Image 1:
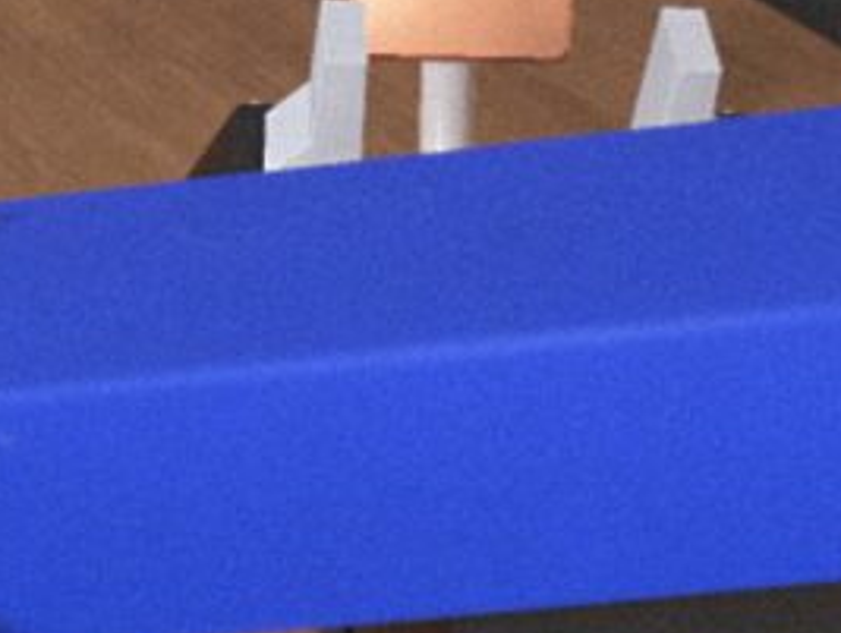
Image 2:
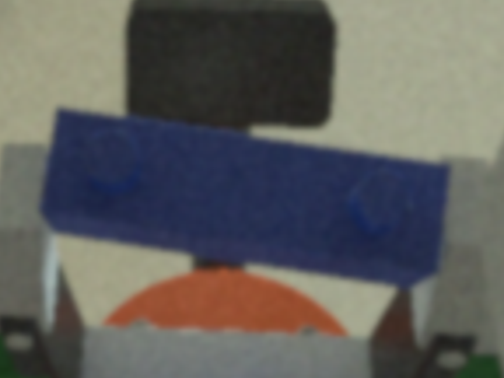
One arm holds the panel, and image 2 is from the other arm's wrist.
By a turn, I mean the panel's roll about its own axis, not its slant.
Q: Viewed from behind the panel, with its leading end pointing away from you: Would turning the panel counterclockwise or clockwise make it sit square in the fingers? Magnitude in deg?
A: 7° clockwise
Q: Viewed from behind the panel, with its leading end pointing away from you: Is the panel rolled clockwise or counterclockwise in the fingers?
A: counterclockwise
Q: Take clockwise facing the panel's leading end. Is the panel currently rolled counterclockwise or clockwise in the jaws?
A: clockwise
